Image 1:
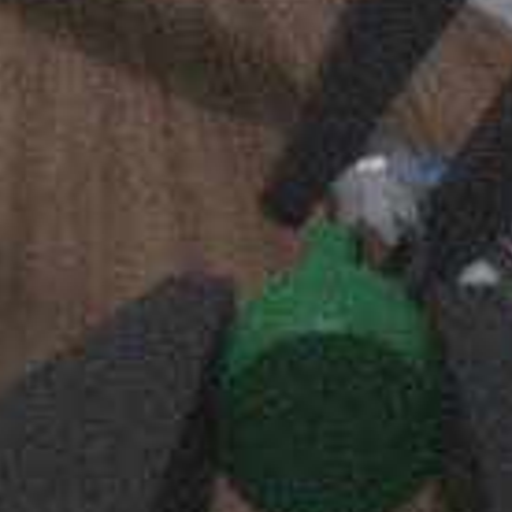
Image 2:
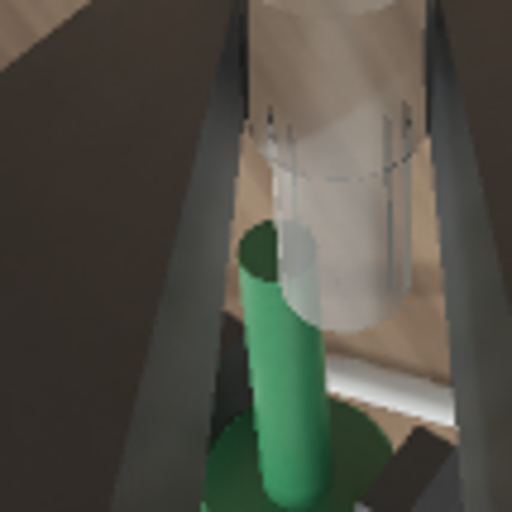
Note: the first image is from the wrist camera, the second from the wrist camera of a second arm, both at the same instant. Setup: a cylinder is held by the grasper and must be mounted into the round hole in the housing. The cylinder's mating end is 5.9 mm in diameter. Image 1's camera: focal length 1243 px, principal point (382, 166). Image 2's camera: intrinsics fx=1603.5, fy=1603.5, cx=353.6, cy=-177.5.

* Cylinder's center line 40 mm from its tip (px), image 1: (328, 419)
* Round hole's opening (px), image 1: (382, 255)
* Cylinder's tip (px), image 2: (277, 249)
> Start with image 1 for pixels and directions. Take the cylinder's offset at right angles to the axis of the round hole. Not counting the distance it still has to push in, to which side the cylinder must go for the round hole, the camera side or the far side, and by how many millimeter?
To the far side, 0.9 mm.
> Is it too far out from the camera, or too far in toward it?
Too far in toward the camera, 0.9 mm.
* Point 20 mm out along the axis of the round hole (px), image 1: (388, 326)
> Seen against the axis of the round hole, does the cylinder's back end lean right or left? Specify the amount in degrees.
Right, 1 degree
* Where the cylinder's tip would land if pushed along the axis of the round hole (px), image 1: (327, 248)
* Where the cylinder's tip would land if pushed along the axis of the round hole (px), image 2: (276, 248)
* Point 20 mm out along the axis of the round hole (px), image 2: (352, 444)
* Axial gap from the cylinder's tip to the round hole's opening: 0.0002 m
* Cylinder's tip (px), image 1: (327, 249)
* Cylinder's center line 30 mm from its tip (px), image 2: (299, 489)
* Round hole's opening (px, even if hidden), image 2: (345, 277)
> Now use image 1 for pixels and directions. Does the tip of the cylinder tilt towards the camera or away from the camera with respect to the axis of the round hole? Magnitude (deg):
0 degrees
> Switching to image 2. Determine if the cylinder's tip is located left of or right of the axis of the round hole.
Left
